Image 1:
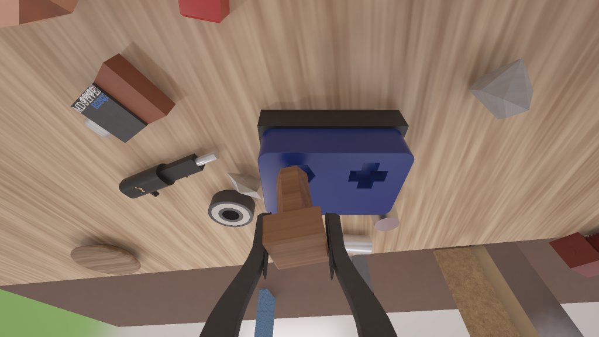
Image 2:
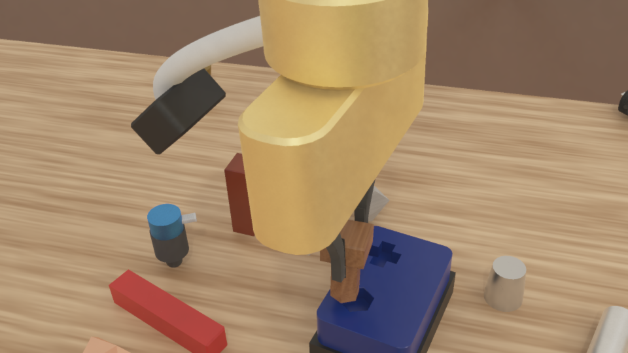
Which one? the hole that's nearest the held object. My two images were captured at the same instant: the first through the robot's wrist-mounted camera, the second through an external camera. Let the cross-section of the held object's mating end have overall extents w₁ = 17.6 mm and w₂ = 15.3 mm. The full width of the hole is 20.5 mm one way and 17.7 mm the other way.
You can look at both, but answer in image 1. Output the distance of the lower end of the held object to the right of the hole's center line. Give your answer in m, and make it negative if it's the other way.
-0.0040

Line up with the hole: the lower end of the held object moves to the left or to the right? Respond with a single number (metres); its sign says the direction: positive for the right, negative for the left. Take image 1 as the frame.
0.0040

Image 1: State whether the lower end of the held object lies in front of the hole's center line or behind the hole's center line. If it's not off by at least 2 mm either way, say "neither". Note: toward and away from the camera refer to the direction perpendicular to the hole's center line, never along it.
in front

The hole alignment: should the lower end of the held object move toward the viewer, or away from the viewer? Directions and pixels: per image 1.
away

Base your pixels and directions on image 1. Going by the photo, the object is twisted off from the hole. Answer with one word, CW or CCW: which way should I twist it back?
CW

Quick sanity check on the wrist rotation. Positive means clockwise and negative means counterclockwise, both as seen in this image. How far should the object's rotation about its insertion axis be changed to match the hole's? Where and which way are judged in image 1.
10.2°

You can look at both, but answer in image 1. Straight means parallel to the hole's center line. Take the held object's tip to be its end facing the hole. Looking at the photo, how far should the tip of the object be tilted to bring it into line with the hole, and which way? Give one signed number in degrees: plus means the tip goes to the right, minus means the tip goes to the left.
5.6°

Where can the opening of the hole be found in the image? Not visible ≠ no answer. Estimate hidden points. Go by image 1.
(298, 176)

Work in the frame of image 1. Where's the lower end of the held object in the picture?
(291, 175)

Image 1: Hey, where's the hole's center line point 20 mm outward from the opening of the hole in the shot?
(298, 203)

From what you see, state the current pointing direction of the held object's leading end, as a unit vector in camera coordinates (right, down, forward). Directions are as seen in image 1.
[-0.10, -0.69, 0.72]

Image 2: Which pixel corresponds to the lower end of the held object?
(344, 293)

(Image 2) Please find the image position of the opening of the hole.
(356, 299)

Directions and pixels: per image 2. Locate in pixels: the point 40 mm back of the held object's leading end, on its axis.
(347, 240)

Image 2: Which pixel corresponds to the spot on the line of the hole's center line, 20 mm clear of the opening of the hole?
(357, 276)

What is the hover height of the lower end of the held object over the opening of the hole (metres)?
0.0058 m

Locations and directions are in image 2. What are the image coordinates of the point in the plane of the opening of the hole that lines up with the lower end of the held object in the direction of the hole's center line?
(344, 300)

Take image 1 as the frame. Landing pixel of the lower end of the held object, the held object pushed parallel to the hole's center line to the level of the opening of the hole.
(291, 168)
